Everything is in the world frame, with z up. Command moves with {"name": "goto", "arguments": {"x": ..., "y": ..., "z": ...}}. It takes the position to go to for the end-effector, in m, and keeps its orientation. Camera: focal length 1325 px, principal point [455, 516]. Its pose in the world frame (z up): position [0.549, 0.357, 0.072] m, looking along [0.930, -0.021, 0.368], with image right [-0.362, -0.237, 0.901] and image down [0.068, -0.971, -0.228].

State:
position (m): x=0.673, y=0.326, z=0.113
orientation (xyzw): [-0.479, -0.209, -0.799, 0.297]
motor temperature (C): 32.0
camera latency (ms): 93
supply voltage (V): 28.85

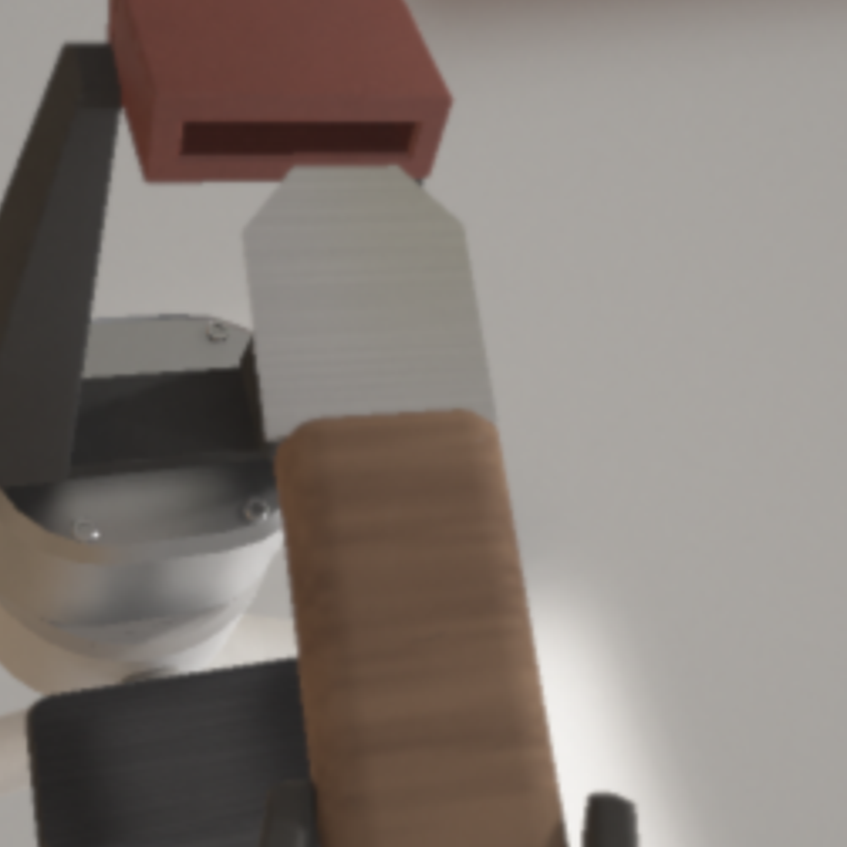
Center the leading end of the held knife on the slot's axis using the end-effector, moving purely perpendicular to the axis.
{"name": "goto", "arguments": {"x": 0.677, "y": 0.323, "z": 0.111}}
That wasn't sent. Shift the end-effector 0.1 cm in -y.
{"name": "goto", "arguments": {"x": 0.673, "y": 0.325, "z": 0.113}}
